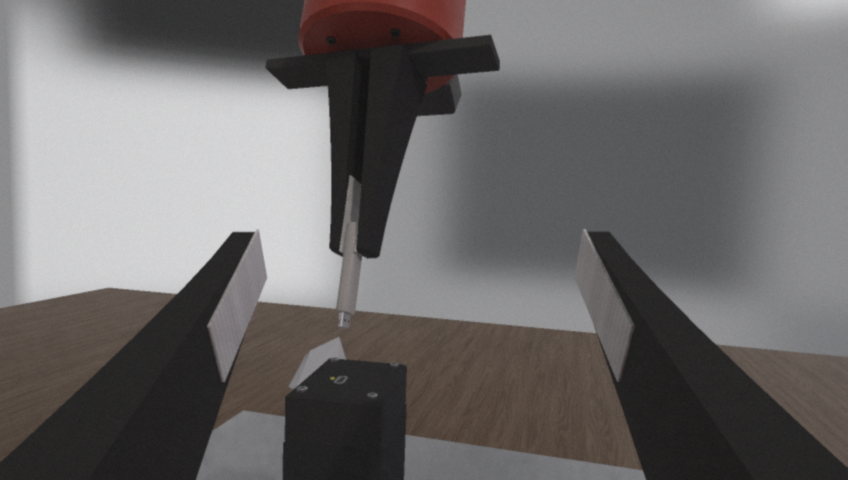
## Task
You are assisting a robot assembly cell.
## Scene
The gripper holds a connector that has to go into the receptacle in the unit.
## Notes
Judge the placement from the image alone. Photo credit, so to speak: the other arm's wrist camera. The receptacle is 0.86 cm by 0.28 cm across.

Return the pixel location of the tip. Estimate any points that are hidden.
[343, 328]
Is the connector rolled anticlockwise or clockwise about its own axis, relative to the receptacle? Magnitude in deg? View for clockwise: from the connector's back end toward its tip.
Clockwise, 8 deg
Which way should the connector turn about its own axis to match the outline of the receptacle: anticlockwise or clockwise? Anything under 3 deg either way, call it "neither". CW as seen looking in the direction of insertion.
Anticlockwise
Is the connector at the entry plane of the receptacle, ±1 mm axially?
No
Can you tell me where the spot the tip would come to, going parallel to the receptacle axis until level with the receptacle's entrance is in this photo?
[342, 383]
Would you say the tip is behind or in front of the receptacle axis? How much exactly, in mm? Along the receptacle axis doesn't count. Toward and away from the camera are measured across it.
In front, 4.8 mm
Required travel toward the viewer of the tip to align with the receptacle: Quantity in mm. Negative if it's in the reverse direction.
-4.8
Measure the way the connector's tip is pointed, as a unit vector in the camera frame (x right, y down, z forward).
[-0.10, 0.97, -0.24]
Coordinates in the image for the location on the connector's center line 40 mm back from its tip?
[354, 242]
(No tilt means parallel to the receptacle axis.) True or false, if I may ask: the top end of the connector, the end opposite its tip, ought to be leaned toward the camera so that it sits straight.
True
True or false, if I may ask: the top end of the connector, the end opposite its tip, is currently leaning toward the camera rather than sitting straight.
False
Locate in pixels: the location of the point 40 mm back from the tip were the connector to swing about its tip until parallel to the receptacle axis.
[345, 240]
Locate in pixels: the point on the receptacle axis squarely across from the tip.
[342, 325]
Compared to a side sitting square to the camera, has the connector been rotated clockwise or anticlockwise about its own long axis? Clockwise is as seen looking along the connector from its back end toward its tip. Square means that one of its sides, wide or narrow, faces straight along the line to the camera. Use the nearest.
Clockwise
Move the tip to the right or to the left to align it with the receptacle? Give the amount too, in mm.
Left, 0.5 mm
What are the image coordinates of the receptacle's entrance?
[341, 379]
